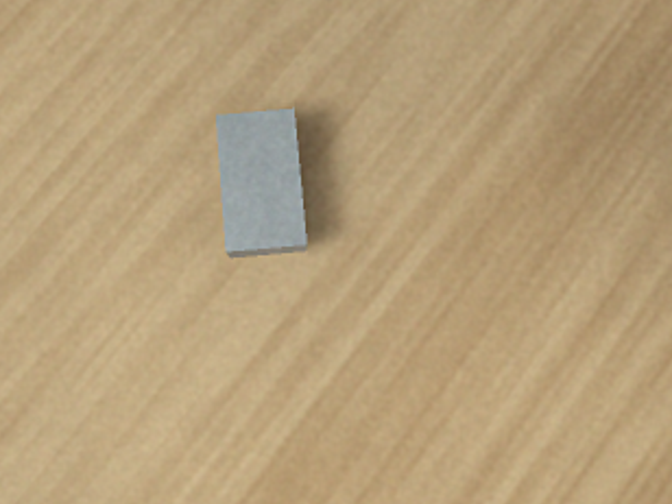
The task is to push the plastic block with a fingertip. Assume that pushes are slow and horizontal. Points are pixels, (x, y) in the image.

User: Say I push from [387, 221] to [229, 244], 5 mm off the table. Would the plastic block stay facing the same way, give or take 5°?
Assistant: No

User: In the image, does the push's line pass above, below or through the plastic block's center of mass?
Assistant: Below it

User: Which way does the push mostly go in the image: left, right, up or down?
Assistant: left
